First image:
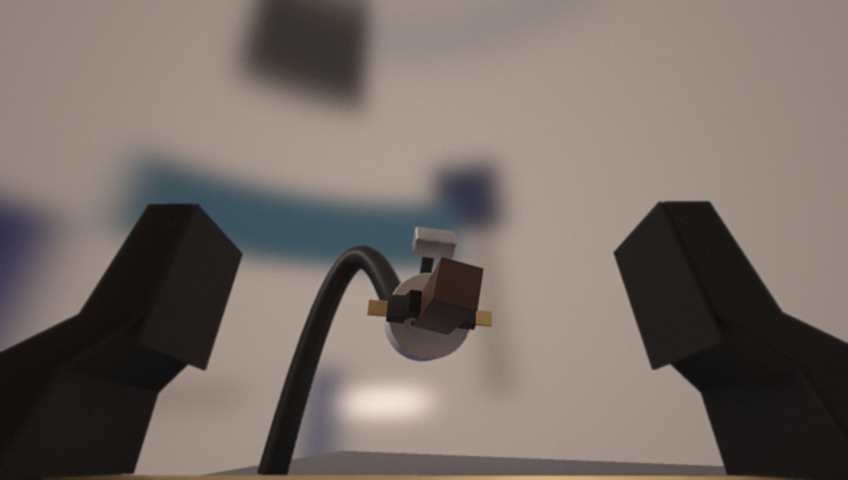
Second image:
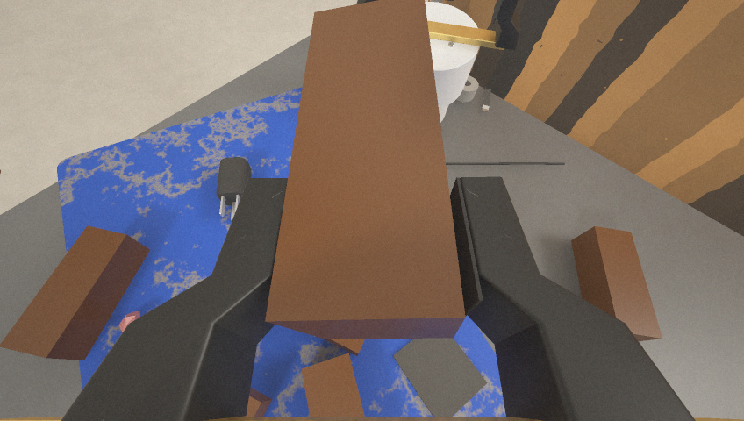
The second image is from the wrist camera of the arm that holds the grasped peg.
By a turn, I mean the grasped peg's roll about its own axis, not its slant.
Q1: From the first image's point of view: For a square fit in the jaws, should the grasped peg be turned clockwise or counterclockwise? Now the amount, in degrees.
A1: Counterclockwise, 10°
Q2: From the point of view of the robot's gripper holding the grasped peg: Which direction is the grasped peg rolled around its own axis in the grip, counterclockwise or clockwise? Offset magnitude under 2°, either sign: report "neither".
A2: Counterclockwise
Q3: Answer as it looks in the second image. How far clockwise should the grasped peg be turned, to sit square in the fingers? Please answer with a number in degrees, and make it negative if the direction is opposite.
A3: 10
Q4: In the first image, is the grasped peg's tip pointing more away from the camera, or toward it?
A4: Toward
